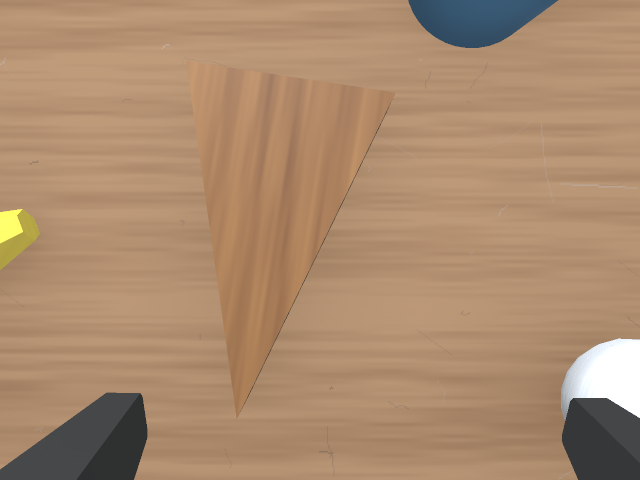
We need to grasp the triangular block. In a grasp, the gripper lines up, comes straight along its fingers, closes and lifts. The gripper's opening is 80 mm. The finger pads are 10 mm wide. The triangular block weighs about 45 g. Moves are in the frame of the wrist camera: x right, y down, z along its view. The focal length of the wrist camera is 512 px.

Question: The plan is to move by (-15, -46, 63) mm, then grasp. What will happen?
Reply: It's held firmly, and lifts cleanly.

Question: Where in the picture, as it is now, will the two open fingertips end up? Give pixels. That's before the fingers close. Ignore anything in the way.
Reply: (166, 197) and (422, 200)

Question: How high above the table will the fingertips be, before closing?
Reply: 16 mm

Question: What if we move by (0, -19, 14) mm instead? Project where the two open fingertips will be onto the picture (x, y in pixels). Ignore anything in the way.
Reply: (166, 306) and (535, 310)

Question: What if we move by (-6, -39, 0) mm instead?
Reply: (111, 208) and (531, 213)

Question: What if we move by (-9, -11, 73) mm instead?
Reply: (193, 305) and (434, 308)

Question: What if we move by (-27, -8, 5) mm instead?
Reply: (19, 363) and (419, 368)

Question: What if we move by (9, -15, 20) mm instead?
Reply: (215, 317) and (565, 321)
